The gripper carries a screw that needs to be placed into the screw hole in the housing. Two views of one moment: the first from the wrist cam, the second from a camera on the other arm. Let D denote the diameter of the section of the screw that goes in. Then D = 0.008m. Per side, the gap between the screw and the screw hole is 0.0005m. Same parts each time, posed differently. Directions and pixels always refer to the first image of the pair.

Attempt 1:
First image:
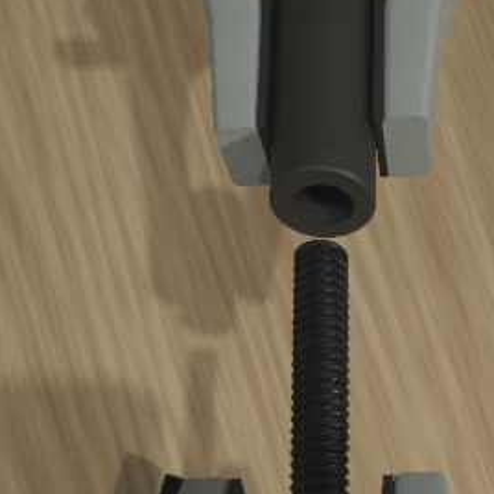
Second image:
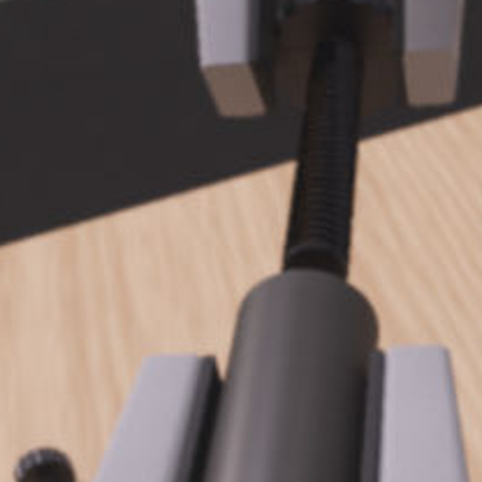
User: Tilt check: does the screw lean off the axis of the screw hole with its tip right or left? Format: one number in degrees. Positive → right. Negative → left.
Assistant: -1

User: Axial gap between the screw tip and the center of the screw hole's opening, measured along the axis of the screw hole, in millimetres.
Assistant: 8.3 mm

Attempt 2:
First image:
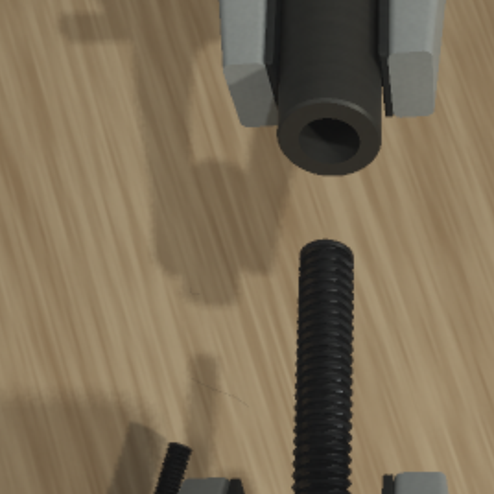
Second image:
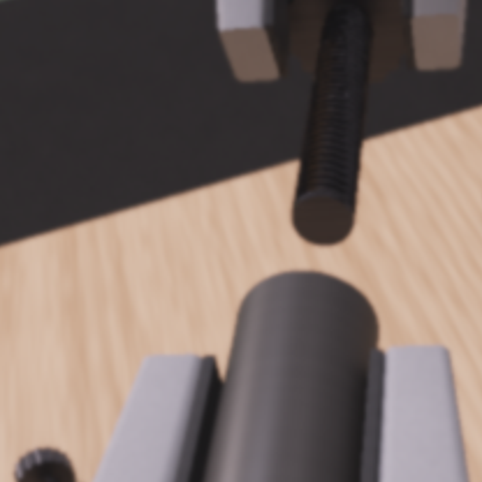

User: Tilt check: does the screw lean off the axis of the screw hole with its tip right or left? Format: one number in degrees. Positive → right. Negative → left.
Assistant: 0

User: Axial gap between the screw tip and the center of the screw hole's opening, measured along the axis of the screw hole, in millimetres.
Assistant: 18.8 mm

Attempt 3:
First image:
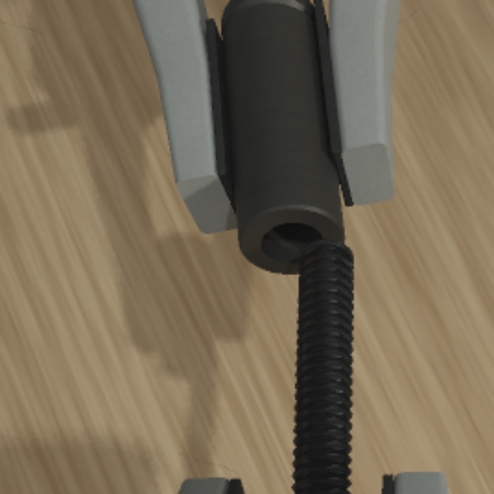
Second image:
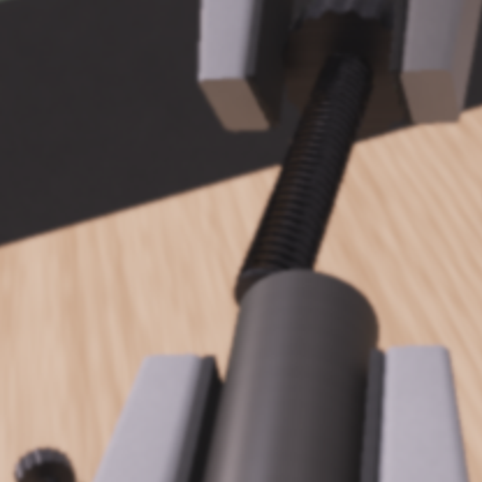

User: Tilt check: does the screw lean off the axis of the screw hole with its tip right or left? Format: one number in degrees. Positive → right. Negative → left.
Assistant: 7

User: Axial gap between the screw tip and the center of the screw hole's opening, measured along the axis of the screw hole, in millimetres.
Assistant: 3.4 mm

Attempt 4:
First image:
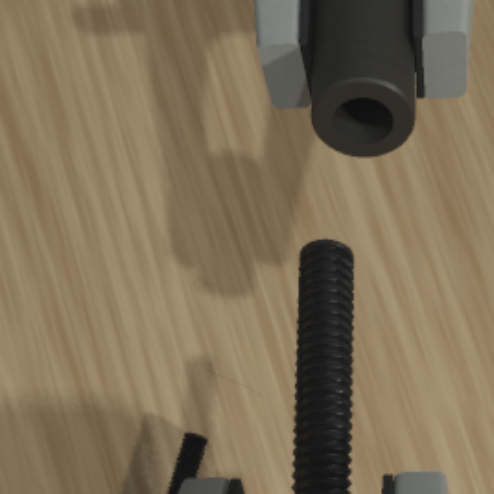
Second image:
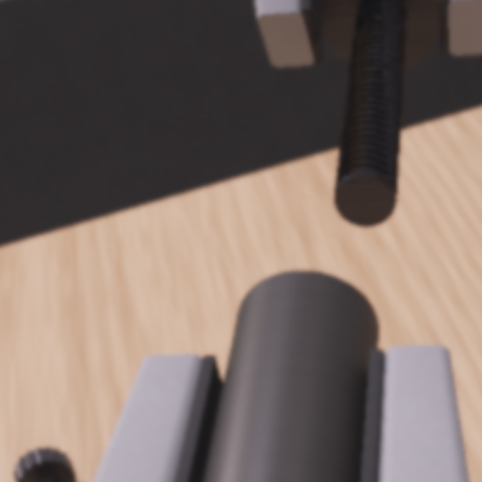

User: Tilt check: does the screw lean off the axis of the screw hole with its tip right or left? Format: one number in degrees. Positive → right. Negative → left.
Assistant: 0

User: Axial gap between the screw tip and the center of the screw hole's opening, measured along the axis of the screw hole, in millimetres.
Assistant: 22.1 mm

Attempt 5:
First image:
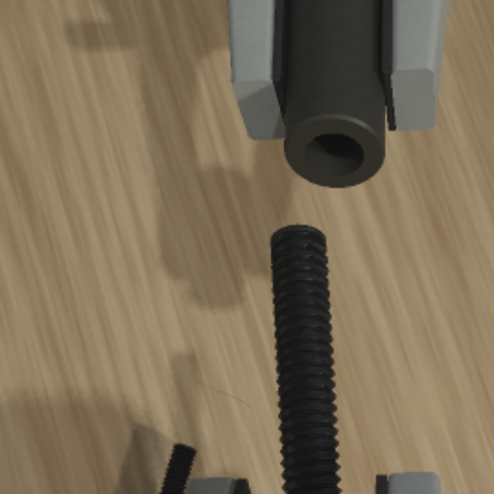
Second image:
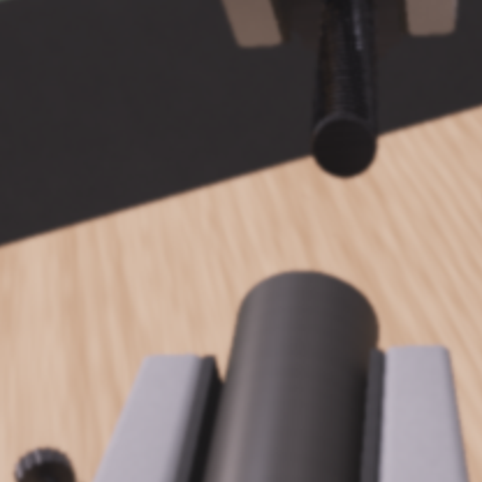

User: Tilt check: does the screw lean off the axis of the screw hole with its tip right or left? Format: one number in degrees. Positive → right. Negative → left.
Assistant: -4

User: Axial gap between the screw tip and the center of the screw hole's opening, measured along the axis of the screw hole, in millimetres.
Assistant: 20.4 mm
